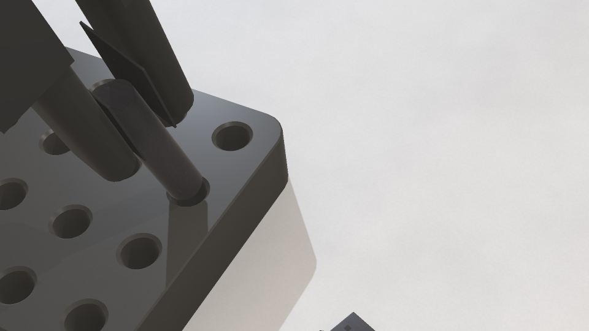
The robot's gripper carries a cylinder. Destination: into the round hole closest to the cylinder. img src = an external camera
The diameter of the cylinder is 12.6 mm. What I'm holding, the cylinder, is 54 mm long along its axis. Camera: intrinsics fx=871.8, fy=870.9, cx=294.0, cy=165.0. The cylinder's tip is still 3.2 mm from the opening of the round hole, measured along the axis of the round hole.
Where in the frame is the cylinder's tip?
(184, 183)

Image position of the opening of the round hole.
(188, 190)

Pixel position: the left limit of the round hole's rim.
(169, 195)

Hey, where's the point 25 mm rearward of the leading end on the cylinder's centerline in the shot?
(154, 146)

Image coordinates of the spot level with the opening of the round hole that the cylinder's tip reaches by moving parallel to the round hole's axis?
(186, 189)

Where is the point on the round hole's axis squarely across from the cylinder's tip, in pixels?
(186, 184)

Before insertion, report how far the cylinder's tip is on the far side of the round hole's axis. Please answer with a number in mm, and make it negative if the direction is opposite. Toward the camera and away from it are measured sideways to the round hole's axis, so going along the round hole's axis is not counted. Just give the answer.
+0.7

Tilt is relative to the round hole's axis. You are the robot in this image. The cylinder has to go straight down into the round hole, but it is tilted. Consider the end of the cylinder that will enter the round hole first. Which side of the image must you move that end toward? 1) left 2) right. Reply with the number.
1

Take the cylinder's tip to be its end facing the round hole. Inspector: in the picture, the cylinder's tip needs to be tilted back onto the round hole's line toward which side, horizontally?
Left

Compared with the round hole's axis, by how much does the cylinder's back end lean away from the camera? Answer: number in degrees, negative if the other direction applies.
-9

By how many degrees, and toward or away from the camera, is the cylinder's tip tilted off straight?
9 degrees, away from the camera.

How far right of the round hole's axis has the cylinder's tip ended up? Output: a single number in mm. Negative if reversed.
-0.5

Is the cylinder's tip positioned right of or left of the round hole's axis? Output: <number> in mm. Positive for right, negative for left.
-0.5
